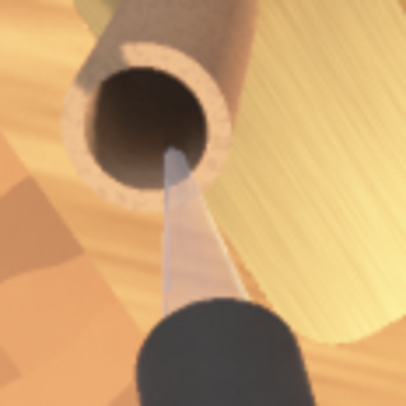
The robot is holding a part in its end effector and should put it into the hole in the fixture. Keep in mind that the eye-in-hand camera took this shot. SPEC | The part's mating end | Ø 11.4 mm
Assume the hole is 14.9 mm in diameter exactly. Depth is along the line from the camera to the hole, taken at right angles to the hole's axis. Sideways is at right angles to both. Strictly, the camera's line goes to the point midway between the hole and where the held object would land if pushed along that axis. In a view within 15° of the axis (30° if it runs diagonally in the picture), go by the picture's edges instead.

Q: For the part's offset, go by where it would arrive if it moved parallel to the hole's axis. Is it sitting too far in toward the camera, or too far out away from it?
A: Too far out away from it
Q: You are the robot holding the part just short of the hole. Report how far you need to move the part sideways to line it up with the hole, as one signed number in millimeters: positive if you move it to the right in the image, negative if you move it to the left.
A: -4.2 mm
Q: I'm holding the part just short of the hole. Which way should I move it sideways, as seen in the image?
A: Left.
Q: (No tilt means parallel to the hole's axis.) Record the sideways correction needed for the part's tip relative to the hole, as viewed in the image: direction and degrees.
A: Right, 14°
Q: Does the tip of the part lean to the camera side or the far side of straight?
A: It leans to the camera side, by 8°.
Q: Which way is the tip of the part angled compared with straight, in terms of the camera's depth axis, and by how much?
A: Toward the camera, 8°
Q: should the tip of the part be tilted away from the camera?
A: yes
